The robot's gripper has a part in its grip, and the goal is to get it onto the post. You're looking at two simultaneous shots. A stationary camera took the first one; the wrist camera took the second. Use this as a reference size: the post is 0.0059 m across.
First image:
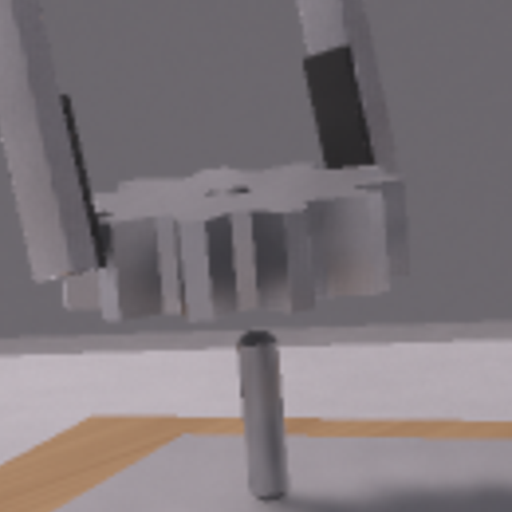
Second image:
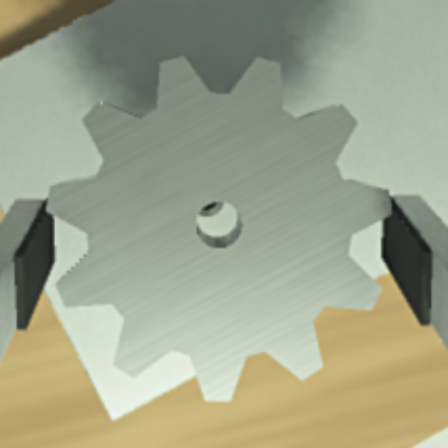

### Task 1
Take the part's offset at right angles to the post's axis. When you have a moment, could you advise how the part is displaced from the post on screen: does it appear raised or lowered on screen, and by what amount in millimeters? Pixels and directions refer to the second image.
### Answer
Lowered, 1.9 mm
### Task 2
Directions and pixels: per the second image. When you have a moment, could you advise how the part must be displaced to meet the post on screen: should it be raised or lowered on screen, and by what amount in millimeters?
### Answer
Raised, 1.9 mm
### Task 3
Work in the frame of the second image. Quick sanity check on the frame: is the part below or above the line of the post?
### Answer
Below
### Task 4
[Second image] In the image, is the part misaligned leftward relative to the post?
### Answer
No
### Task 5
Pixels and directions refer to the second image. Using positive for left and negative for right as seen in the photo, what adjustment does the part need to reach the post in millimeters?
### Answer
+1.4 mm
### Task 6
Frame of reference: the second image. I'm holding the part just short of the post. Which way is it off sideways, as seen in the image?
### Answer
Right.
